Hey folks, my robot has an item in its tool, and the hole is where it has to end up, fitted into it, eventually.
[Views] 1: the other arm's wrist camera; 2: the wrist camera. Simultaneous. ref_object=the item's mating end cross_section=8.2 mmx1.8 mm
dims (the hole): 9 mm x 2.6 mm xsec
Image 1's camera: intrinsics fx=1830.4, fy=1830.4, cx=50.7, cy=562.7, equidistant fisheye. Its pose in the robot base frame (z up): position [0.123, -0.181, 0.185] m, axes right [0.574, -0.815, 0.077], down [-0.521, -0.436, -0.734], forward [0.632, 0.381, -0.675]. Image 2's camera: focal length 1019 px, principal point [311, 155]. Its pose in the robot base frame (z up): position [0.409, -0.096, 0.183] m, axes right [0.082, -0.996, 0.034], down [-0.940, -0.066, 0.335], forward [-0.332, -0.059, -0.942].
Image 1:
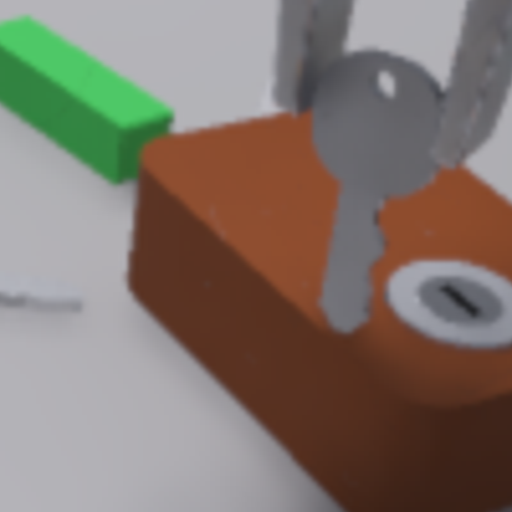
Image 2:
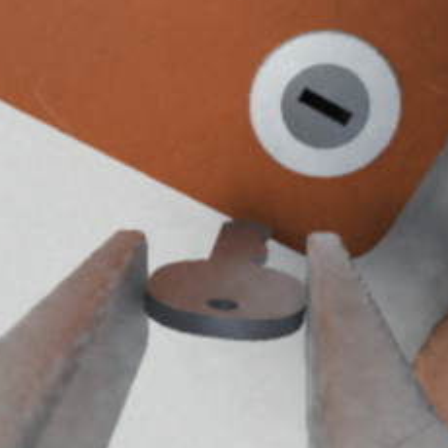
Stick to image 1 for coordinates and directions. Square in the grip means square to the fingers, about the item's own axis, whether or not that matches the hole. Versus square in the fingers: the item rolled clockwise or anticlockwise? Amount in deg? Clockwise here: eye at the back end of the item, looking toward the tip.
clockwise, 6°
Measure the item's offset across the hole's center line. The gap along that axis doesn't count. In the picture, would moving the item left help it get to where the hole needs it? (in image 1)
No
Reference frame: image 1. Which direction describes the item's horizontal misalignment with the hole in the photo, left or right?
Left
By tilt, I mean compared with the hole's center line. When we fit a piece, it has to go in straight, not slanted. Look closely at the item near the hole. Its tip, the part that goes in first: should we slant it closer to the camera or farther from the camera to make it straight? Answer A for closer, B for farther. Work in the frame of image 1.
B
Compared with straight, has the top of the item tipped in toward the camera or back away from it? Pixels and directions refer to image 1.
It has tipped 8 degrees back away from the camera.
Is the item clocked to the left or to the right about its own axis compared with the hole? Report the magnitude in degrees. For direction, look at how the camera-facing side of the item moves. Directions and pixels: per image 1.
right, 23°
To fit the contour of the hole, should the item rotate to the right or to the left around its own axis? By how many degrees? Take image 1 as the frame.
left, 23°
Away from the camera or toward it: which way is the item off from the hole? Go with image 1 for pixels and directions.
toward
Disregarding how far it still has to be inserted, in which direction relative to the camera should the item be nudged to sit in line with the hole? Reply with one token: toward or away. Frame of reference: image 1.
away
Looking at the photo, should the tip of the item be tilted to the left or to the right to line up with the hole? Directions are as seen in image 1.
To the left.
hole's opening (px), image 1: [460, 300]
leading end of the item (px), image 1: [343, 328]
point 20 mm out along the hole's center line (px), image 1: [487, 194]
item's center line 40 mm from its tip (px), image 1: [386, 84]
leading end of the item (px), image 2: [249, 225]
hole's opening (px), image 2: [325, 106]
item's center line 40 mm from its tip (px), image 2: [221, 314]
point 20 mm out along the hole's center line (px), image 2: [332, 148]
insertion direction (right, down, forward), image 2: [-0.03, -0.34, 0.94]
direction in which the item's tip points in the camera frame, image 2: [0.03, -0.21, 0.98]
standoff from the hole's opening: 0.3 mm
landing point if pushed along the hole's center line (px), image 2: [249, 224]
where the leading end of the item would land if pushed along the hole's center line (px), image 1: [342, 330]
